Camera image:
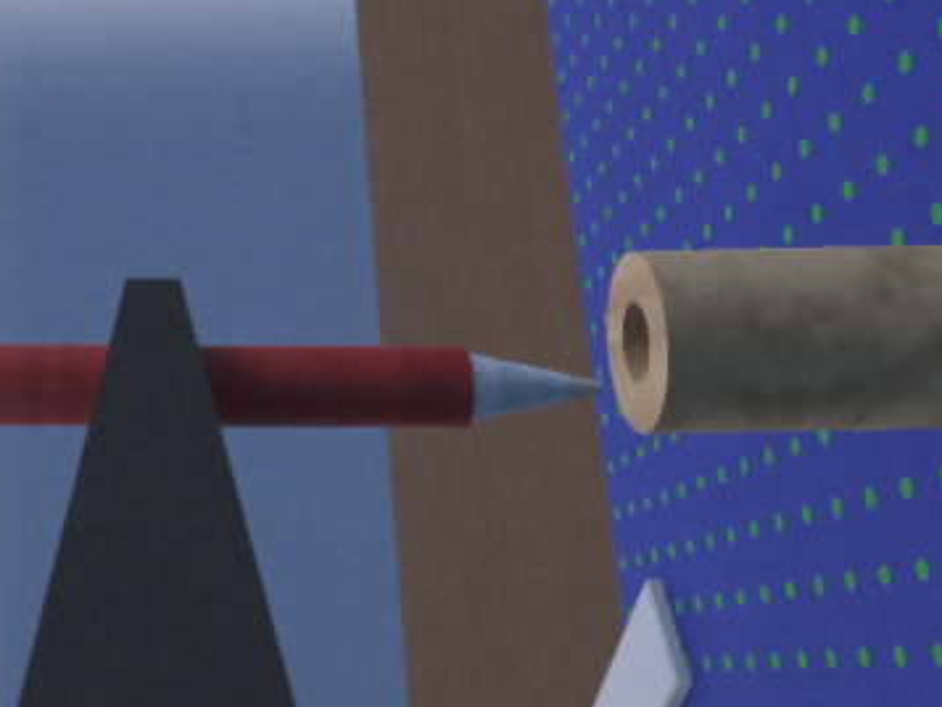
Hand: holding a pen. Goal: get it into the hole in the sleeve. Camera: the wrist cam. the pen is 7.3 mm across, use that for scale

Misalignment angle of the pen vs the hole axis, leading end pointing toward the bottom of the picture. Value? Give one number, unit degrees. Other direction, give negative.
1
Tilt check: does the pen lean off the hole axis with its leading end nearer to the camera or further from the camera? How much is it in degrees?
2 deg further
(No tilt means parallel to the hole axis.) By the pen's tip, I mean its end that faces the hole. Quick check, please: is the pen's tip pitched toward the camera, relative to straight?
No
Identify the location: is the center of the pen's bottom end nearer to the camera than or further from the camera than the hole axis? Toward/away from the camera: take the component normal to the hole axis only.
nearer
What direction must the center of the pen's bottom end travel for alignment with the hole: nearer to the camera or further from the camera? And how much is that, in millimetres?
9.5 mm further
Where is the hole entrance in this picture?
[635, 342]
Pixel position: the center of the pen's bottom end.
[604, 387]
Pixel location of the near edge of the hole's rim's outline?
[649, 341]
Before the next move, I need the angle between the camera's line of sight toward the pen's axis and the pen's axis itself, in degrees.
71
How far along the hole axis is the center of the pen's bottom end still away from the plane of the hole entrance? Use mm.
6.2 mm
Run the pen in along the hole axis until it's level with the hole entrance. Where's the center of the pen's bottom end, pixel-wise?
[673, 386]
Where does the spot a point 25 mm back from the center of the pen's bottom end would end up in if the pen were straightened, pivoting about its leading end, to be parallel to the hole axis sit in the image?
[325, 393]
